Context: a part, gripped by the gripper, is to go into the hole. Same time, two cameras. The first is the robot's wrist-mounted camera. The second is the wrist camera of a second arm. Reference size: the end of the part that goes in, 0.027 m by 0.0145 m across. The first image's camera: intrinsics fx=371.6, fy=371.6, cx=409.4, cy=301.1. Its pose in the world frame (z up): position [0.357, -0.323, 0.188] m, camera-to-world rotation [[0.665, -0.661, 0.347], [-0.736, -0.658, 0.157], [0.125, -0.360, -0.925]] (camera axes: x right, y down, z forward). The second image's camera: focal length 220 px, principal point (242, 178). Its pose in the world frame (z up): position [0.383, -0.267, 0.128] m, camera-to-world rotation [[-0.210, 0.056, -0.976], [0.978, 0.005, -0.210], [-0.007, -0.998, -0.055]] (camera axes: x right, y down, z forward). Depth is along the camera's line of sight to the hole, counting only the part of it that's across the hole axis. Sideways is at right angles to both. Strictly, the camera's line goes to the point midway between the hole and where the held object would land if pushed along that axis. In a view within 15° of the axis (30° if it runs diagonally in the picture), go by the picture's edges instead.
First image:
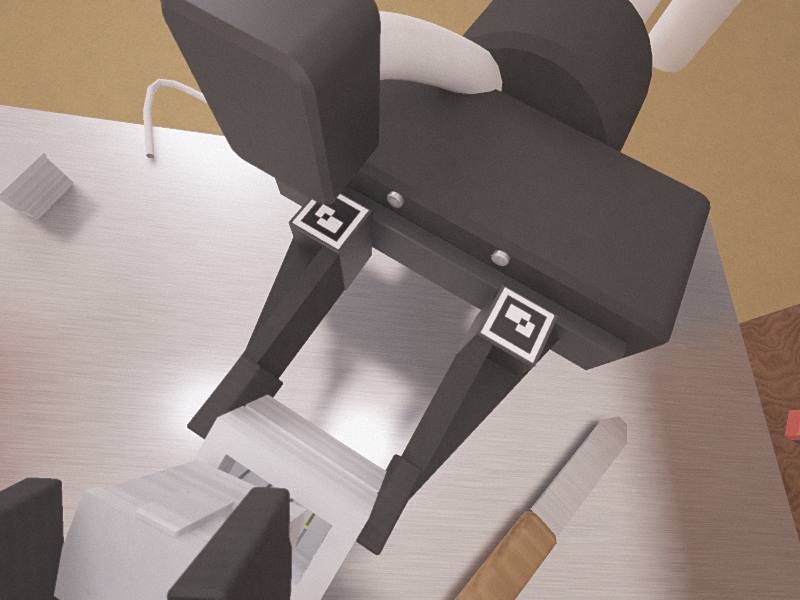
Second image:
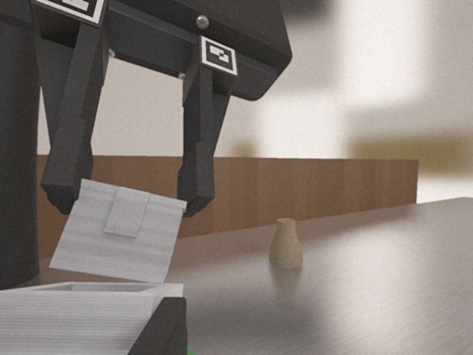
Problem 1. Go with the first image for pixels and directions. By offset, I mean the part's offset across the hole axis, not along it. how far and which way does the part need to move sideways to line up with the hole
3 mm right
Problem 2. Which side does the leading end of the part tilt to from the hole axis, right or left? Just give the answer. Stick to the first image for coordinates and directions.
right
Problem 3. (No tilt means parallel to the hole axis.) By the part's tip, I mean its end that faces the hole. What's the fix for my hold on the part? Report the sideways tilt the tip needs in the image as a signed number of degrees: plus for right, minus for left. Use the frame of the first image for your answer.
-11°
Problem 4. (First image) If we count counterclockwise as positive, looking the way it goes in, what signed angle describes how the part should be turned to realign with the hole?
-15°
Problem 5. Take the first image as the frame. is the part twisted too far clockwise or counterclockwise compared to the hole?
counterclockwise
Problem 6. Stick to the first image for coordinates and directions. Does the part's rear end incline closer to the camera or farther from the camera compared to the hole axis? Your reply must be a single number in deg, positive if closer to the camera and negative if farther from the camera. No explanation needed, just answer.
2
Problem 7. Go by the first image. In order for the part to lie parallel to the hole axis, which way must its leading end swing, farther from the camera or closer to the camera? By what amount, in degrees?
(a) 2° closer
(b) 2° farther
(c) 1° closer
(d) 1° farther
a
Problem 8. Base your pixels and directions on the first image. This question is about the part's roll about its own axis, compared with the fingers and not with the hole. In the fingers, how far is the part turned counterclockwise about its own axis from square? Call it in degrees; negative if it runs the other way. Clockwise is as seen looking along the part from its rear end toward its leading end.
-15
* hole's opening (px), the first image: (260, 518)
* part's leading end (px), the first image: (238, 519)
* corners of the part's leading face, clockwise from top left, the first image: (198, 459), (307, 508), (283, 585), (174, 528)
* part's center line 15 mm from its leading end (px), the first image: (178, 554)
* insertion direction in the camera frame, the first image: [0.10, 0.03, 0.99]
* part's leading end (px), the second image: (116, 271)
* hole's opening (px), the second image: (102, 287)
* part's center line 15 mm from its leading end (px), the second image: (133, 219)
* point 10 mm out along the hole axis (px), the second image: (110, 250)
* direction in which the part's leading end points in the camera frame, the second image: [-0.19, 0.94, -0.27]
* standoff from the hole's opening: 4 mm
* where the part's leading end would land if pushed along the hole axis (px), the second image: (113, 287)
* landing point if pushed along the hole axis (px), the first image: (249, 508)
